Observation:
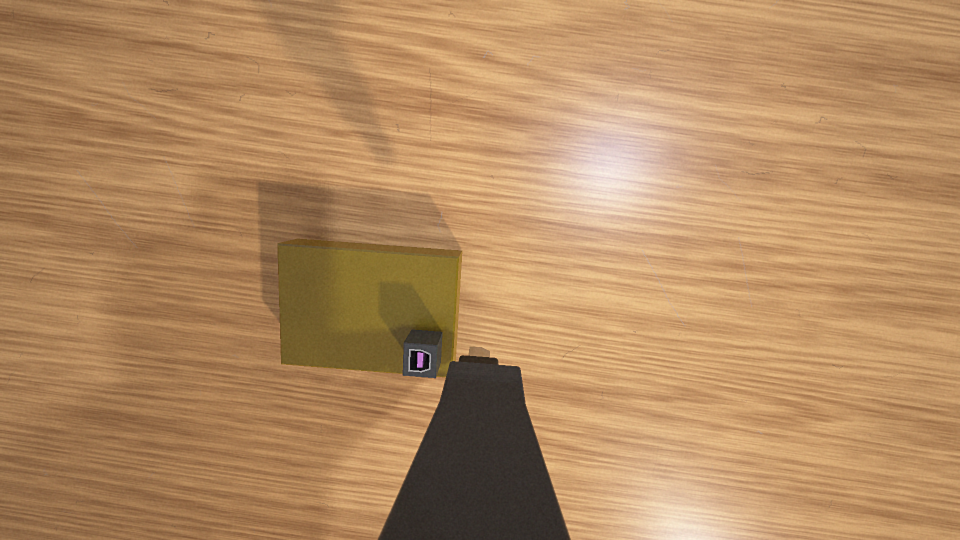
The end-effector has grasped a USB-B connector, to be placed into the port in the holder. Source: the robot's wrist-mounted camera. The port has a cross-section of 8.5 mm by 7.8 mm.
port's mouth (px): x=419, y=360
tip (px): x=479, y=357
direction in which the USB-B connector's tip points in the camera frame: [0.04, -0.19, 0.98]
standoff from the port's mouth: 16.6 mm
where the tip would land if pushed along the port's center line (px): x=480, y=340
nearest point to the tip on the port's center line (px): x=411, y=380
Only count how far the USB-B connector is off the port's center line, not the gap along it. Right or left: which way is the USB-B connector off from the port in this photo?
It's off to the right.
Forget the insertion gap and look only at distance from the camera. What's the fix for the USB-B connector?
Move it away from the camera.
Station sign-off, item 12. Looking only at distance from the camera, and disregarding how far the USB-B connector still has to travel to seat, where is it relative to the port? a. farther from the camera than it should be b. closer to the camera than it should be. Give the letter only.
b
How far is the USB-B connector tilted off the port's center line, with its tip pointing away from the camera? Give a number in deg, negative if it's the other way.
0
